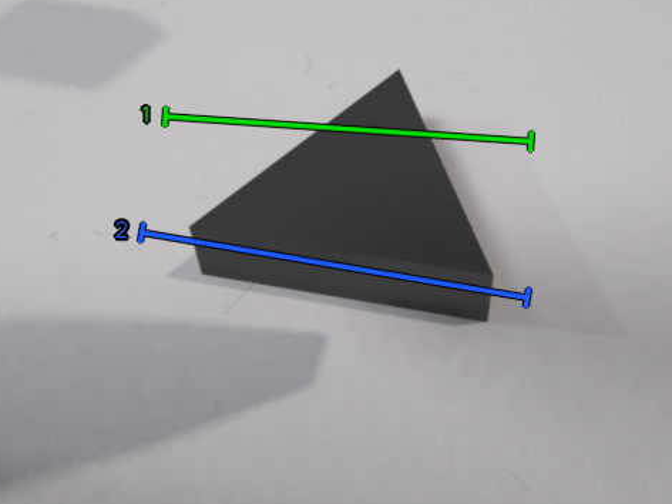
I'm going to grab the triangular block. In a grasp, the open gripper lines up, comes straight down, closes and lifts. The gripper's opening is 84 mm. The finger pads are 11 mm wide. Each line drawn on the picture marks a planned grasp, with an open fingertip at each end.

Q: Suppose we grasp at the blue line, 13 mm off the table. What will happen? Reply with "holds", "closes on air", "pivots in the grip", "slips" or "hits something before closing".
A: holds
